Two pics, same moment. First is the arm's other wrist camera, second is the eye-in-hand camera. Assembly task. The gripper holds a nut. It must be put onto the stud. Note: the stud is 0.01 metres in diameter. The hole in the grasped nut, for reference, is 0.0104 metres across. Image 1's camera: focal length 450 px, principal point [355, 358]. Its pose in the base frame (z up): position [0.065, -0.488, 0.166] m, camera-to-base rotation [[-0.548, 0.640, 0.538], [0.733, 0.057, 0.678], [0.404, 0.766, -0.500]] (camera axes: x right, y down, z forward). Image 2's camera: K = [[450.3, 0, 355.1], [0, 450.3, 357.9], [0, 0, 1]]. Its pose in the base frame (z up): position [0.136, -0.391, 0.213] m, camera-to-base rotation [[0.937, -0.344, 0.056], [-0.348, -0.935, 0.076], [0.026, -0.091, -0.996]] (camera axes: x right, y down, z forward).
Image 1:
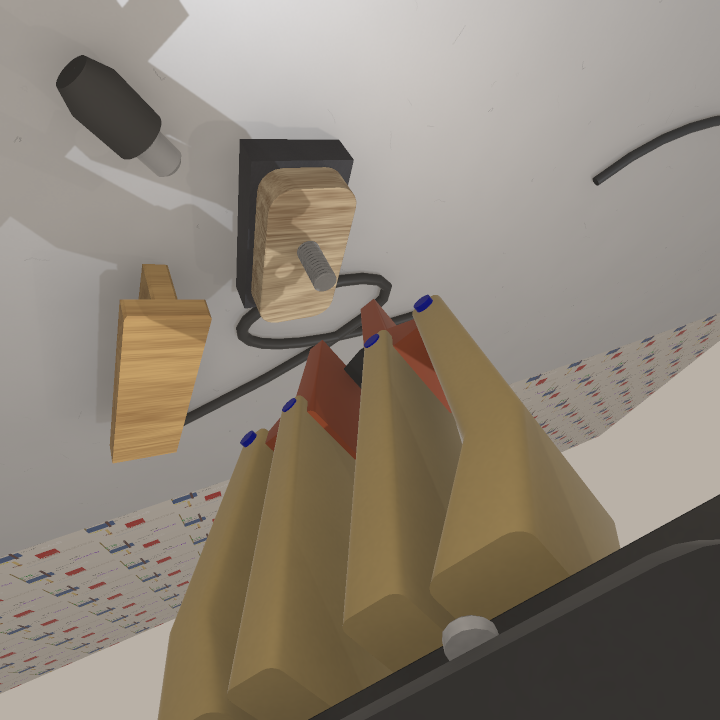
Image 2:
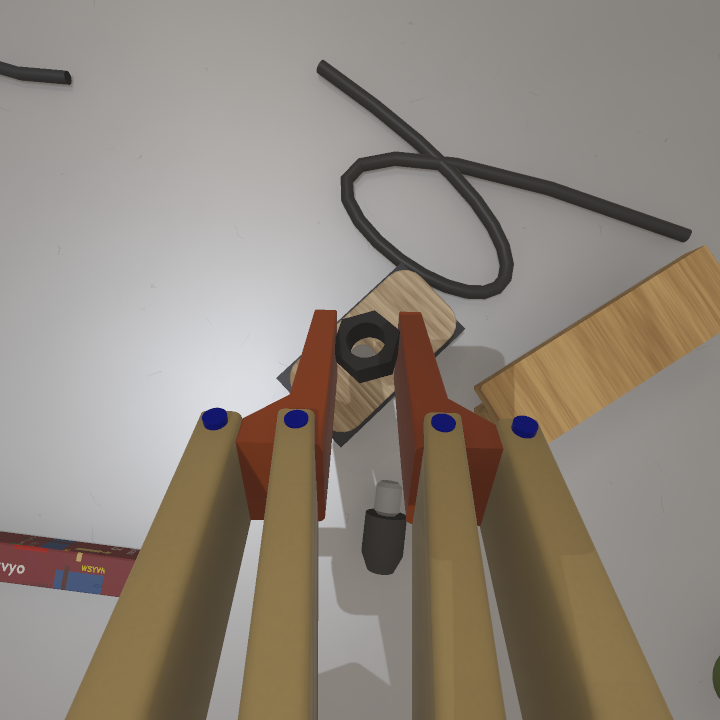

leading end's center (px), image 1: [362, 355]
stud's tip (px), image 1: [325, 282]
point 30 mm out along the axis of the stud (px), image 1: [356, 340]
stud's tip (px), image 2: [362, 357]
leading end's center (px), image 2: [368, 354]
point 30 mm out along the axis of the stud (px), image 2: [367, 348]
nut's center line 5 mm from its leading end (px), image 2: [367, 345]
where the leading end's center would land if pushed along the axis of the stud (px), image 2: [363, 364]
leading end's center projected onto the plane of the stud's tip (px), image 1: [321, 280]
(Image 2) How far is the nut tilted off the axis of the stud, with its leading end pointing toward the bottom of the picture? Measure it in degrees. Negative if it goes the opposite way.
20
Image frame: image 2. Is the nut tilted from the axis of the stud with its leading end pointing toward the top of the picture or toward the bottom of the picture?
down
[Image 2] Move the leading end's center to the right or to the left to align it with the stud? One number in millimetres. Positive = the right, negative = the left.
0
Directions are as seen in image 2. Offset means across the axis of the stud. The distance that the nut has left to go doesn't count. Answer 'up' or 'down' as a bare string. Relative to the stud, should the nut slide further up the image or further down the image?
up
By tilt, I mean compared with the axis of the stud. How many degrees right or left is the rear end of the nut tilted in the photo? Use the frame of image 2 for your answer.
9° left.
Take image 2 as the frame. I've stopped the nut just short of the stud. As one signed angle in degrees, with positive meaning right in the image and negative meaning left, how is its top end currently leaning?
-9°
